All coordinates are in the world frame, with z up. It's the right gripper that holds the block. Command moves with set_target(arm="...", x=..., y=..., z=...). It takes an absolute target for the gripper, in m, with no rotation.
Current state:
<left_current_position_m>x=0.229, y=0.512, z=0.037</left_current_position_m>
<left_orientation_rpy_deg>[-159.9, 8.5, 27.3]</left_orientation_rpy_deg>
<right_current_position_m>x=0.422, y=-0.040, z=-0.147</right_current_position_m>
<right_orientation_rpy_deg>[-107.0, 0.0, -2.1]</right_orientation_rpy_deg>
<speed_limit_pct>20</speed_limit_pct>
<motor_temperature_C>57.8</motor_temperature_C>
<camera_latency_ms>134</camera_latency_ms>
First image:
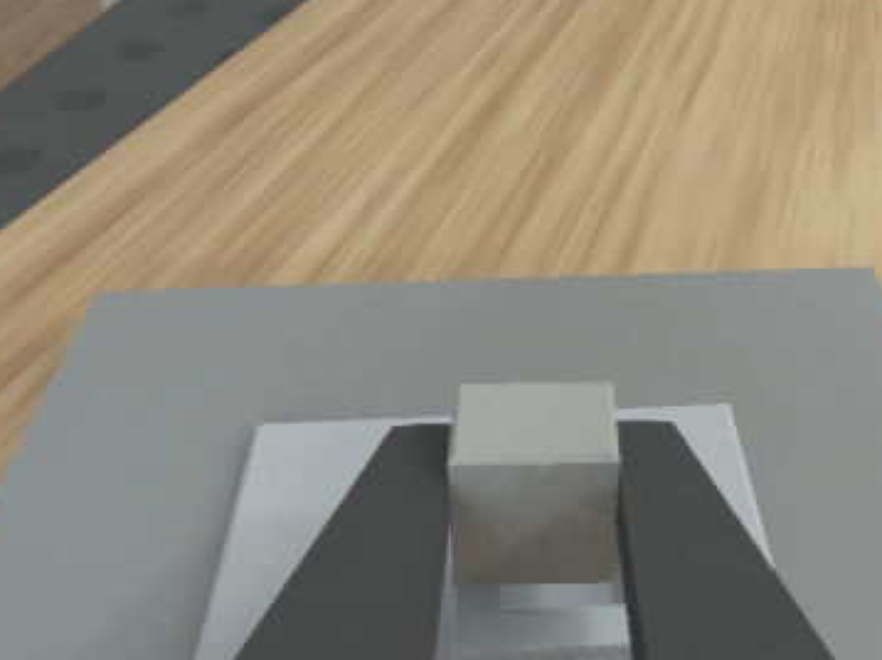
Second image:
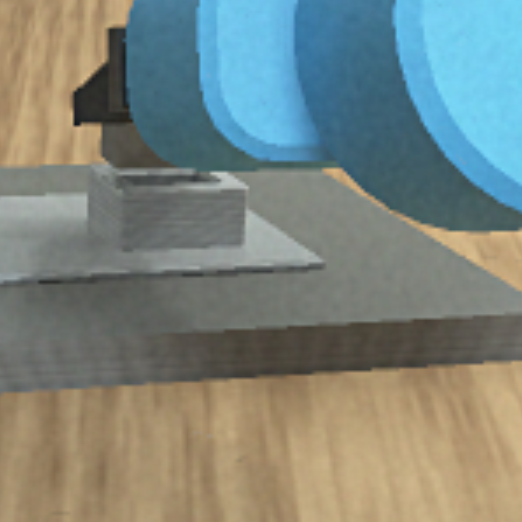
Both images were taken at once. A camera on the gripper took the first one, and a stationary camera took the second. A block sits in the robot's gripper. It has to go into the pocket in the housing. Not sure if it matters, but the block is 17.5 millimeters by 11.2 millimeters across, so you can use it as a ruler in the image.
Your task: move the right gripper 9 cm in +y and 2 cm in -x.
set_target(arm="right", x=0.402, y=0.050, z=-0.147)
